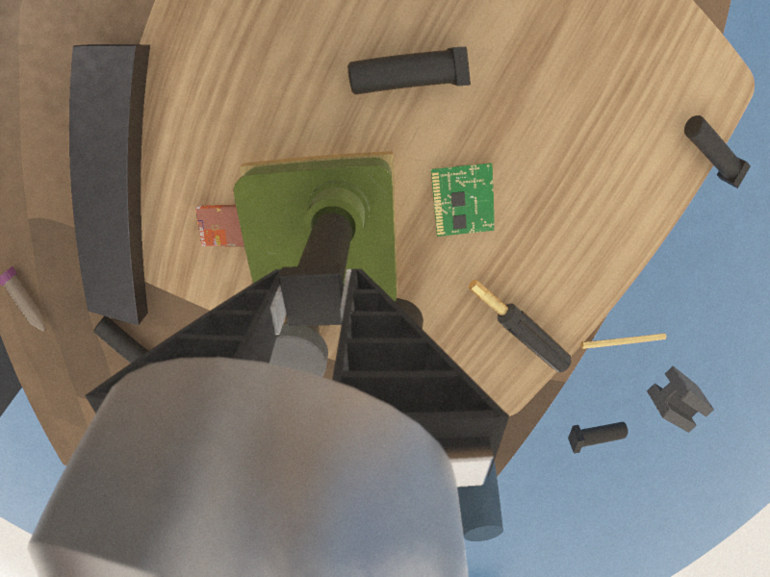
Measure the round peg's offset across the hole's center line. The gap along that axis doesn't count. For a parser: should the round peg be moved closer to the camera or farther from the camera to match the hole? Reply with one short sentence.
It should be moved farther from the camera.

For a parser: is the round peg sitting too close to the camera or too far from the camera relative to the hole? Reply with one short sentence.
It is too close to the camera.

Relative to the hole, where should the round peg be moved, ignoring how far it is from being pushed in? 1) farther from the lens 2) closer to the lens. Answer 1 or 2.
1
